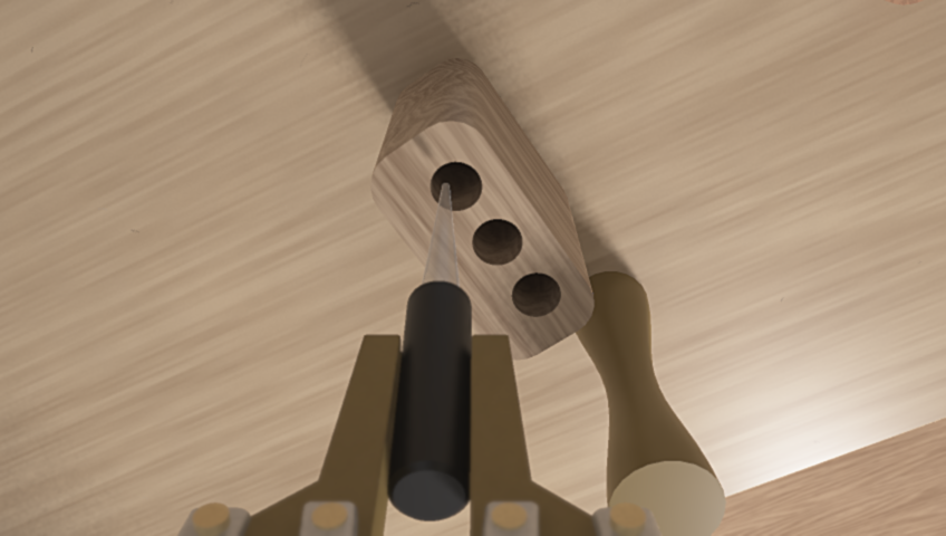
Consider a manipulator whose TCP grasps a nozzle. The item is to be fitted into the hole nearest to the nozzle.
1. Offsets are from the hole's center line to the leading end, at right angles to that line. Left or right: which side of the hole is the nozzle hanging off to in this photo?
left
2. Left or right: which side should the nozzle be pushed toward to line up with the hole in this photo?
right
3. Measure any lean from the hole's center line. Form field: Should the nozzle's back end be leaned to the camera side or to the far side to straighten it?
The back end should be leaned 7° to the camera side.
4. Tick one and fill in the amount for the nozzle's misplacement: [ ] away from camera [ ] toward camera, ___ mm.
Toward camera, 2.0 mm
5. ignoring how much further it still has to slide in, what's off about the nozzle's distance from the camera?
it's too close
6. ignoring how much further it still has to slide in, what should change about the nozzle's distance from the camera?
make it farther
